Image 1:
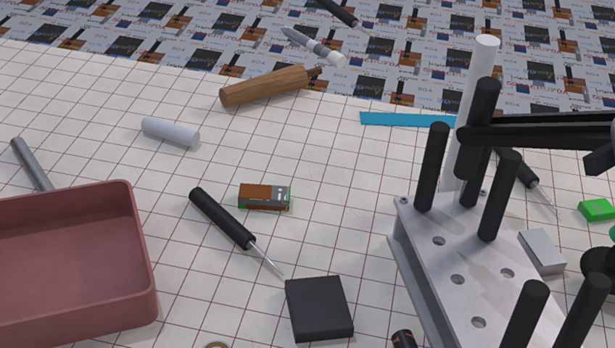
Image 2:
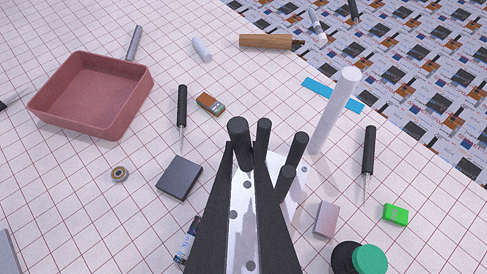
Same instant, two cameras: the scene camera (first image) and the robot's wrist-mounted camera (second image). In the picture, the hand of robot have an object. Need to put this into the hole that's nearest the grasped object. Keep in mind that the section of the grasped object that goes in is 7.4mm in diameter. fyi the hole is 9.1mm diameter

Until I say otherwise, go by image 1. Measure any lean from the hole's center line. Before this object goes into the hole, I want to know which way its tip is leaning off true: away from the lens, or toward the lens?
Away from the lens
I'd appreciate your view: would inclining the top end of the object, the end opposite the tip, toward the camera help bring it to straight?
No
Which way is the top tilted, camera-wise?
Toward the camera.
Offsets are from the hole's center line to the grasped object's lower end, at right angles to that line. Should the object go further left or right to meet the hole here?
left
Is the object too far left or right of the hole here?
right
